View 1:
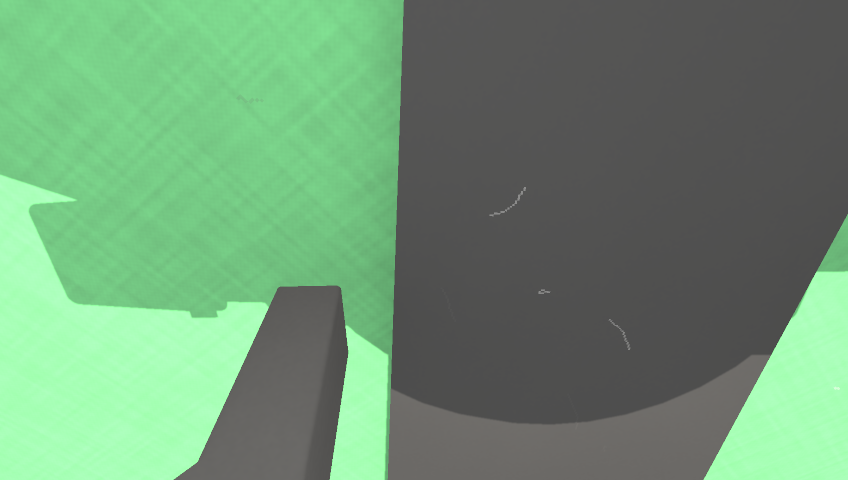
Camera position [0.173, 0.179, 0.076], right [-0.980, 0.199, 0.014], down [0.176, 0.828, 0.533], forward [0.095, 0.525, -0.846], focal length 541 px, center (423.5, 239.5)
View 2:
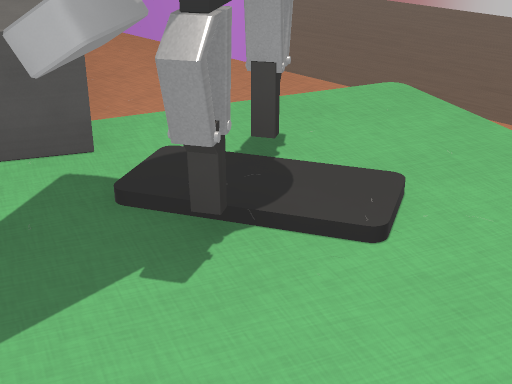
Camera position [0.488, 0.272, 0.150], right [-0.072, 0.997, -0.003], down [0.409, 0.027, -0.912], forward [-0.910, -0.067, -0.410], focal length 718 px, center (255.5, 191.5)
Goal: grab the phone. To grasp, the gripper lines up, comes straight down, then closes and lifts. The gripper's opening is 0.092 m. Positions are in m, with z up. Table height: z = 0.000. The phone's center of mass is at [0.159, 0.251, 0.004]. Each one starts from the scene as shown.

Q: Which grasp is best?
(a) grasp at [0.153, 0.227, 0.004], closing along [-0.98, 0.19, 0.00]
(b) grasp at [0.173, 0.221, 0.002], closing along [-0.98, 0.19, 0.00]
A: (a)
